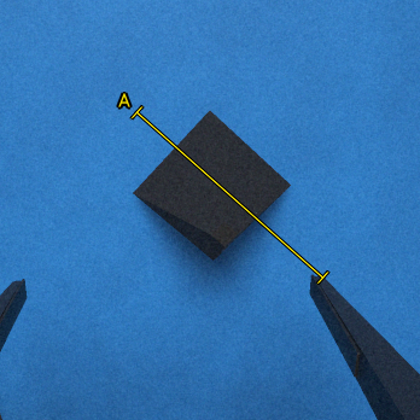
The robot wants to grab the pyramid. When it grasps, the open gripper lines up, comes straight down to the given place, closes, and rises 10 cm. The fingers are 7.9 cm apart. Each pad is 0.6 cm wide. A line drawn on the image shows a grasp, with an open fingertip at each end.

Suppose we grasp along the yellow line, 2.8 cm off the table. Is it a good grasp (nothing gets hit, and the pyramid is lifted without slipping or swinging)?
Yes
